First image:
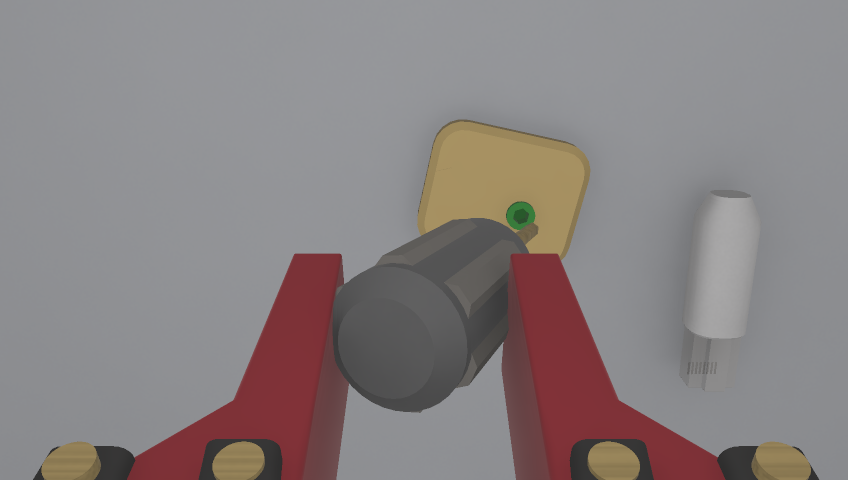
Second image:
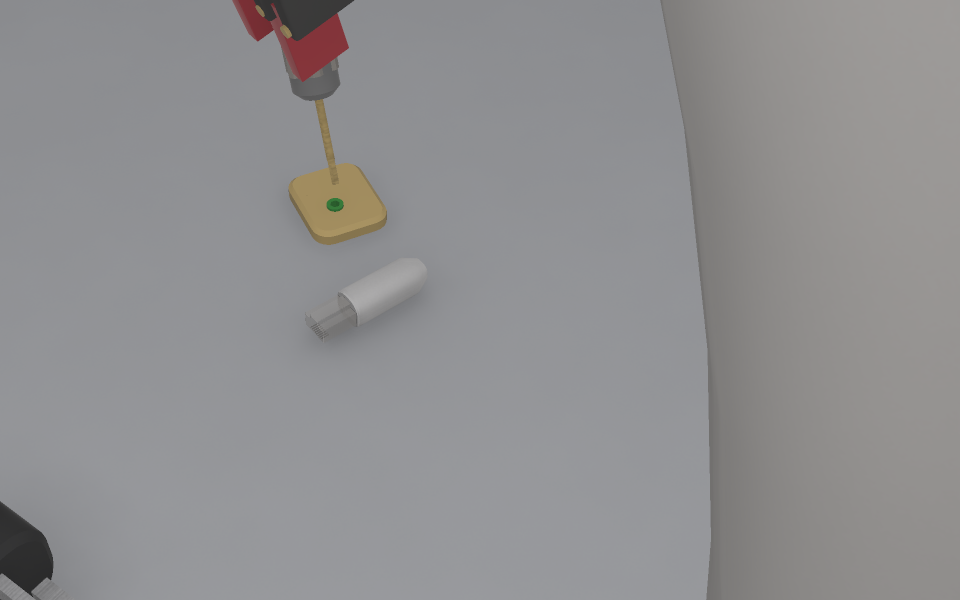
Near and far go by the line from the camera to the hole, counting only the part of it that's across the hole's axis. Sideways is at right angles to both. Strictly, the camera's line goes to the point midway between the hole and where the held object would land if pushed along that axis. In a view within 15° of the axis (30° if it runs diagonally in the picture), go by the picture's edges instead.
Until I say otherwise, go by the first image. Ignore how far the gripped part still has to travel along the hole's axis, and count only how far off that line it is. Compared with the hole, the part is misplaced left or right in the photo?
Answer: Right
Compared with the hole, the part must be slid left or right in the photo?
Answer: Left
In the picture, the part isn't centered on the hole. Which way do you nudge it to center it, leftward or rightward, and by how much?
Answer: Leftward, 1 mm
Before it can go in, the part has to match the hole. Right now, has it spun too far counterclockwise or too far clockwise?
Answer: counterclockwise
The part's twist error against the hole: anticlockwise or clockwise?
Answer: The twist error is anticlockwise.
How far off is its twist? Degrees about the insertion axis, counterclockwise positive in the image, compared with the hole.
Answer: +12
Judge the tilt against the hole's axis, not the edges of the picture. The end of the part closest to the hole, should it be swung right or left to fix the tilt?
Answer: It should be swung left.
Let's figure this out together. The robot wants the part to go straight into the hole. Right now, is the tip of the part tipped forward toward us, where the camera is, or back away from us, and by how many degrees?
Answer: Back away from us, 15 degrees.
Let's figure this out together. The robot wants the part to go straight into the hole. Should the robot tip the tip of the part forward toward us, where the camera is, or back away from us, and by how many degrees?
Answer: Forward toward us, 15 degrees.
